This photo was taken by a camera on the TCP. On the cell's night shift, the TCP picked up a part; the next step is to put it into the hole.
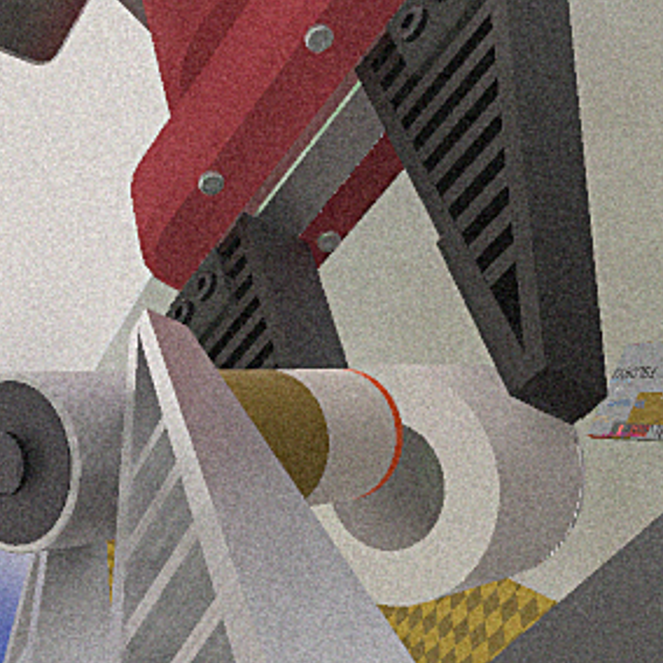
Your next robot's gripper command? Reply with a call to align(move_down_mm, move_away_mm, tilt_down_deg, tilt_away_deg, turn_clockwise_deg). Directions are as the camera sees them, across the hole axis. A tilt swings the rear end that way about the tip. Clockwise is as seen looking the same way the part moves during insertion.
align(6.5, 8.1, 0, 1, 0)
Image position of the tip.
[345, 434]
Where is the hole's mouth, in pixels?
[384, 485]
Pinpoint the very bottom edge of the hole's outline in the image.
[392, 550]
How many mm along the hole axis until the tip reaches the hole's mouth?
20 mm
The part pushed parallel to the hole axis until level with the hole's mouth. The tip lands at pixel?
[436, 426]
